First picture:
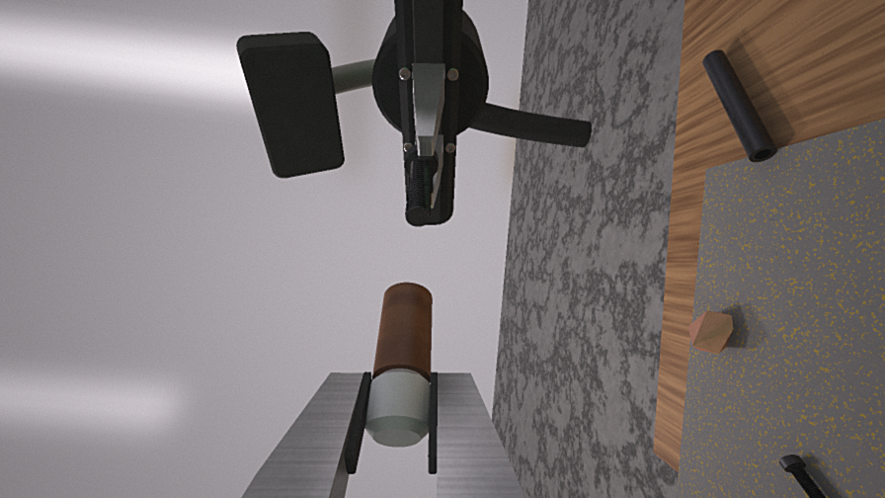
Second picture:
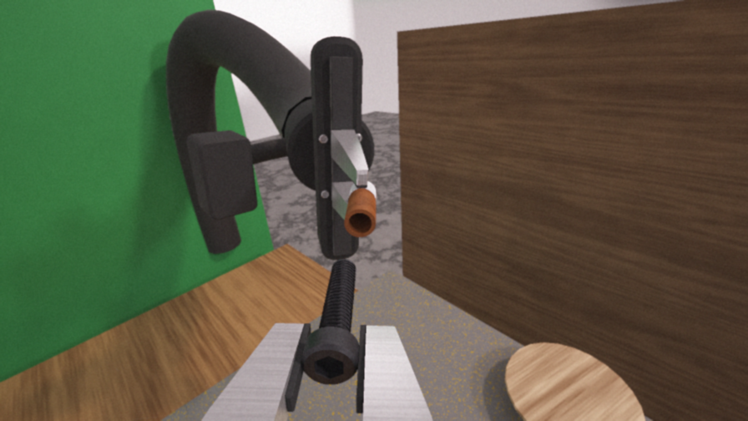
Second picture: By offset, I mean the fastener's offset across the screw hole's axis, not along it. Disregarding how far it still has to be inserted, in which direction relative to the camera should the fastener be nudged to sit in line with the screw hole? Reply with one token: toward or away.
toward
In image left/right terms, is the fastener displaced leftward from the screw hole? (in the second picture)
Yes
